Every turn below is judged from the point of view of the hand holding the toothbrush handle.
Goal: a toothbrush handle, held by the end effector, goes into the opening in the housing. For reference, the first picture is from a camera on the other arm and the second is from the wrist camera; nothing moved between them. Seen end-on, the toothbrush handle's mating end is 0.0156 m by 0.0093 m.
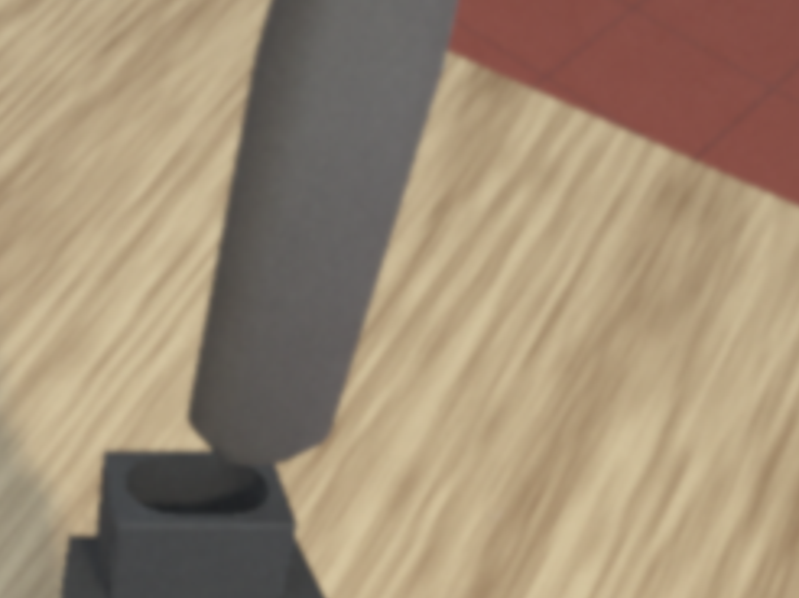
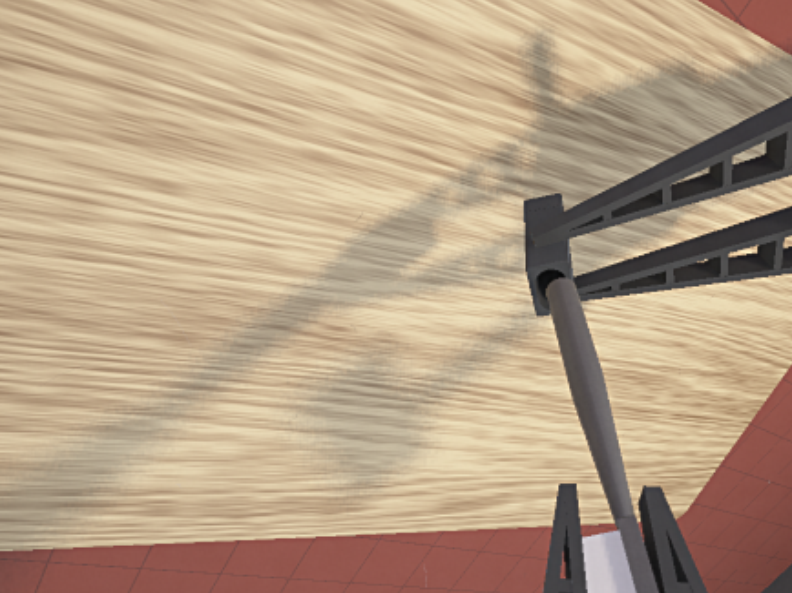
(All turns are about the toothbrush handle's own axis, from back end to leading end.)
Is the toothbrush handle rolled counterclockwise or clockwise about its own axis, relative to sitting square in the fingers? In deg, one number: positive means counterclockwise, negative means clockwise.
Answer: +15.2
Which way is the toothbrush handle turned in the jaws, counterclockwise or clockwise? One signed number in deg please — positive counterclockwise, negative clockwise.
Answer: +15.2
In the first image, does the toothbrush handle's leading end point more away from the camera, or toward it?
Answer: Away
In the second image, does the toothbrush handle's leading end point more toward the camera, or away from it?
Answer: Away
